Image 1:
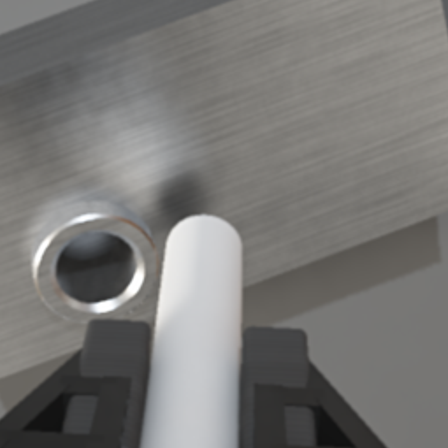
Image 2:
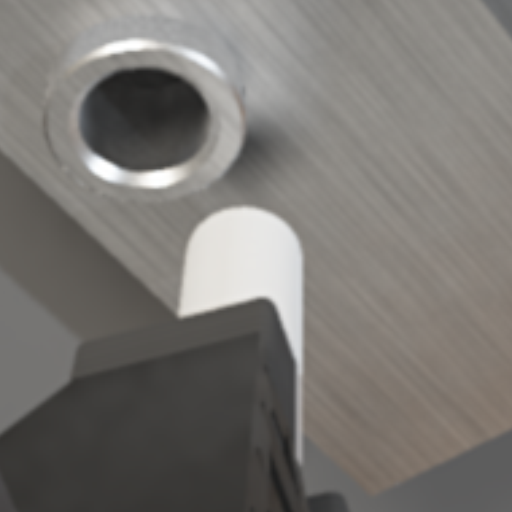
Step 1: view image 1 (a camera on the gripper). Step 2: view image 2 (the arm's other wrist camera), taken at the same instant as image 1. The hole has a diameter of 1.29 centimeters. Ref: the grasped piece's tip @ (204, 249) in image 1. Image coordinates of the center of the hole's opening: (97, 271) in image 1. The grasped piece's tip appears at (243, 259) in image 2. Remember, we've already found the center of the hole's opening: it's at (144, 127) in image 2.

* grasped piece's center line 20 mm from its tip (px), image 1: (199, 318)
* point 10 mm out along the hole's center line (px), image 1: (106, 305)
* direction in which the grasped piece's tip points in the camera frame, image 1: [0.06, -0.44, 0.90]
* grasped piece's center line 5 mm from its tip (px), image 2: (242, 283)
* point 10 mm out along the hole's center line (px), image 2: (142, 194)
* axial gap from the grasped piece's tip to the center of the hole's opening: 4.0 mm
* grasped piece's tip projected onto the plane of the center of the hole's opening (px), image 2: (242, 233)
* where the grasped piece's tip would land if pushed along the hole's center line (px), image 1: (198, 236)

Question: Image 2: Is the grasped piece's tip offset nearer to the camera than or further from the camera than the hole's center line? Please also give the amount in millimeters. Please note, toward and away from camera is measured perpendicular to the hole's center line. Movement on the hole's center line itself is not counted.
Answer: 13.5 mm further

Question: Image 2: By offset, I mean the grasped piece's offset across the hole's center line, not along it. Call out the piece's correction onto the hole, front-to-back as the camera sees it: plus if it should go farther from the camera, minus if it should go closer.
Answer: -13.5 mm

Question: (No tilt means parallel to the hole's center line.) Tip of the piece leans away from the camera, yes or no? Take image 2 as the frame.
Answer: Yes

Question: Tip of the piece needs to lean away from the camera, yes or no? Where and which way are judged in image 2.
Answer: No

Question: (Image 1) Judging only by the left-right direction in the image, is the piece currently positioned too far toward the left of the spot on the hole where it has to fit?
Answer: No

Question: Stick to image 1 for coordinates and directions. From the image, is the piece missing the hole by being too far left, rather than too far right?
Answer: No

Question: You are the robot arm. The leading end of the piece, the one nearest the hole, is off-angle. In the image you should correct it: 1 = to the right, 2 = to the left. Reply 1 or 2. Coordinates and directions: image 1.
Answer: 2

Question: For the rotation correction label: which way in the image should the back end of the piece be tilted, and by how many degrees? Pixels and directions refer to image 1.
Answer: Right, 13.1°
